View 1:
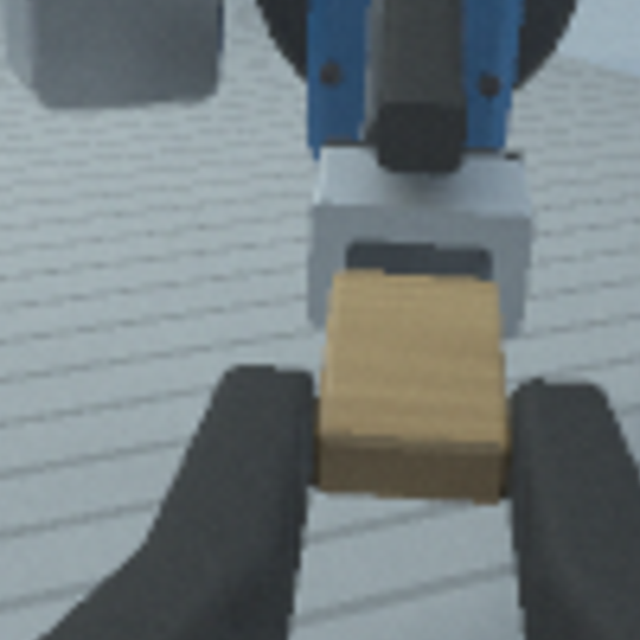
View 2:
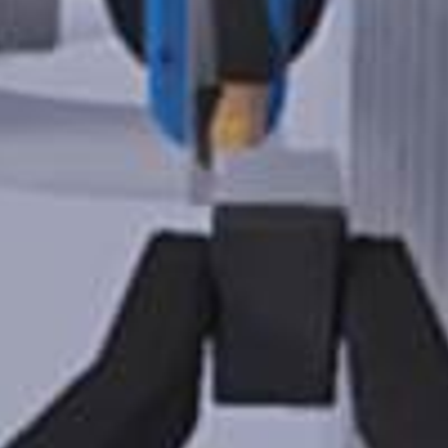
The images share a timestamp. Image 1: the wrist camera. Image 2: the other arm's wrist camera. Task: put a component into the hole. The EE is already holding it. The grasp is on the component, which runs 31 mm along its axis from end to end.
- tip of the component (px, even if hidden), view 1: (414, 300)
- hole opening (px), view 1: (418, 272)
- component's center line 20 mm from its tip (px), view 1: (412, 405)
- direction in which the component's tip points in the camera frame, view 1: [0.03, -0.60, 0.80]
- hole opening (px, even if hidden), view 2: (275, 239)
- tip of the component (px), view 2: (232, 175)
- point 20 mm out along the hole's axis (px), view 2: (275, 188)
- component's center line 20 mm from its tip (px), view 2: (242, 137)
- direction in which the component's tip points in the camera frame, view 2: [-0.06, 0.47, -0.88]
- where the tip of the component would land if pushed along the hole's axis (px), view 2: (226, 232)
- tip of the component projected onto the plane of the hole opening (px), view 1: (415, 217)
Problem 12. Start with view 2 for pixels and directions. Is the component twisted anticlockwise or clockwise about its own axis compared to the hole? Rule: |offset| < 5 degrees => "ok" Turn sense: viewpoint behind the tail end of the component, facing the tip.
ok
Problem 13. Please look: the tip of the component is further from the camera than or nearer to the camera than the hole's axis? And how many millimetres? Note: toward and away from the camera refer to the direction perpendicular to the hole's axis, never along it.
0.7 mm nearer
